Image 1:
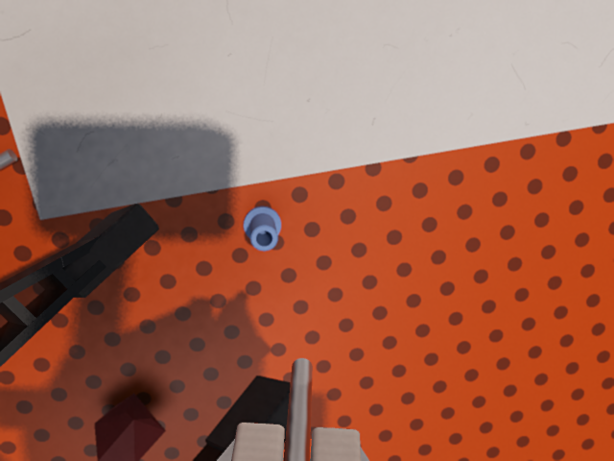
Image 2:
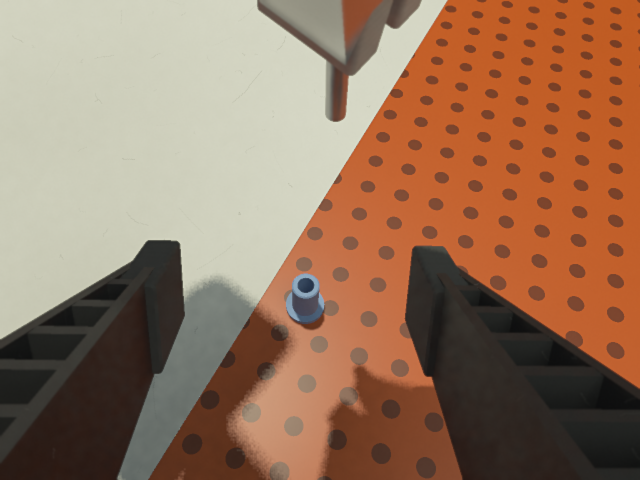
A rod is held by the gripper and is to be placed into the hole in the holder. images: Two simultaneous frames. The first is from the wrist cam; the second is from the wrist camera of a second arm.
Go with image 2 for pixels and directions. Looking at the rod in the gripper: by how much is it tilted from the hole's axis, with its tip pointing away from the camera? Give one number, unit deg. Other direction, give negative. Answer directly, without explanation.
9
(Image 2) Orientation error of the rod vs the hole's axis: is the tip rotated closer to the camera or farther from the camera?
farther
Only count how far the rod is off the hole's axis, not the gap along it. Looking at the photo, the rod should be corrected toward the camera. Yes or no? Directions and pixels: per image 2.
Yes
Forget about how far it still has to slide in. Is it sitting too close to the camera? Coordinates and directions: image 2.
No
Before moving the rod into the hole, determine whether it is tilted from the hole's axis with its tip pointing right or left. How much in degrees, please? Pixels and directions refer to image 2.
2° right
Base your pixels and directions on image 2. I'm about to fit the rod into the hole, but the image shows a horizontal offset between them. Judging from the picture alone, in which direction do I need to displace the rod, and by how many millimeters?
Left, 4.6 mm.
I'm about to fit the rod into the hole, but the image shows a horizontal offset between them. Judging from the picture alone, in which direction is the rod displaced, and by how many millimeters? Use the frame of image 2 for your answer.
Right, 4.6 mm.
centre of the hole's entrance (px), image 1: (264, 238)
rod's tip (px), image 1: (302, 367)
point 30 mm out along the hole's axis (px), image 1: (269, 275)
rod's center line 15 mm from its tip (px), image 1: (299, 416)
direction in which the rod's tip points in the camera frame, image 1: [0.03, -0.36, 0.93]
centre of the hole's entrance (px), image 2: (305, 285)
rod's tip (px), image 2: (335, 113)
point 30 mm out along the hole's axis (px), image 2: (307, 233)
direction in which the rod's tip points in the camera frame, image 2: [0.00, 0.40, 0.92]
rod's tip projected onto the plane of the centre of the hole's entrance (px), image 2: (320, 280)
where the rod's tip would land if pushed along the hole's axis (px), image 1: (277, 246)
